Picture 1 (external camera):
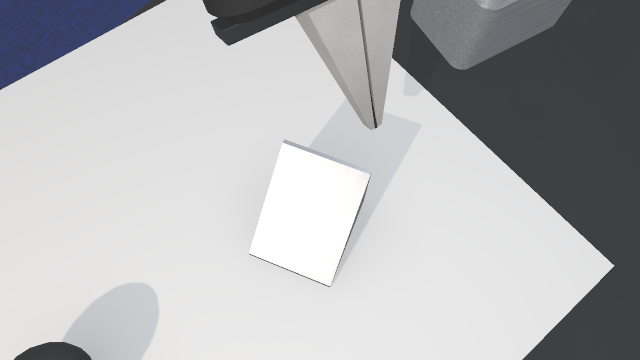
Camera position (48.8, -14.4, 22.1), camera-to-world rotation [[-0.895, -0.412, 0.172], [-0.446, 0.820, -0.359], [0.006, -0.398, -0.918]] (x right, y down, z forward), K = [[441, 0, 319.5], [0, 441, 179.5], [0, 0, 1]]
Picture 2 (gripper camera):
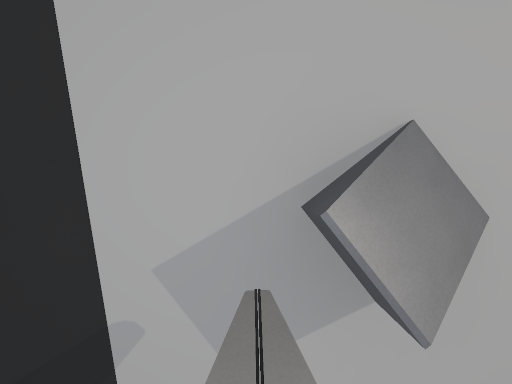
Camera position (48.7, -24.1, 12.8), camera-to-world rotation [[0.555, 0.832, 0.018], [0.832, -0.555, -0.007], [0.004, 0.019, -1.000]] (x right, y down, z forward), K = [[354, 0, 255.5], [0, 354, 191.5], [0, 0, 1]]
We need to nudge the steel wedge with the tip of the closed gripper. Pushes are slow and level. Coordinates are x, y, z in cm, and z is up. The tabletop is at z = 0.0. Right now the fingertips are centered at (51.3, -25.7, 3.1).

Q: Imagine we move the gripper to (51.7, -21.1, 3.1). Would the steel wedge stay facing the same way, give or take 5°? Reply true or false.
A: false

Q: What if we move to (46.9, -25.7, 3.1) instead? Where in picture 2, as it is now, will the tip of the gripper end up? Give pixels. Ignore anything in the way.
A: (167, 162)
